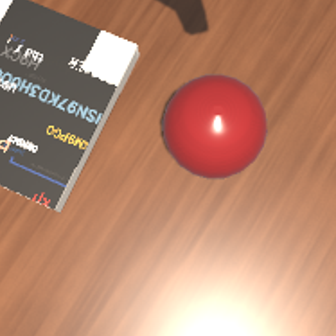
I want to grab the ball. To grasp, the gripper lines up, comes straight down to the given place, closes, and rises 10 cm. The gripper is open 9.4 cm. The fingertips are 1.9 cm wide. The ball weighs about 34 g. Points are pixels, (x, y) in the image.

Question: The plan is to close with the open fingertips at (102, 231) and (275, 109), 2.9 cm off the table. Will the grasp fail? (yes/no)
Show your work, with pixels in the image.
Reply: Way in: clear.
The fingers overlap it by 1.9 cm from their tips.
Width at the pads: 4.5 cm
Once gripped, the pads press on it about 10° from head-on.
Weight: about 34 g
Center of mass: (214, 126), 1.0 cm horizontally from the middle of where it's gripped
The pads can hold that.
Answer: no
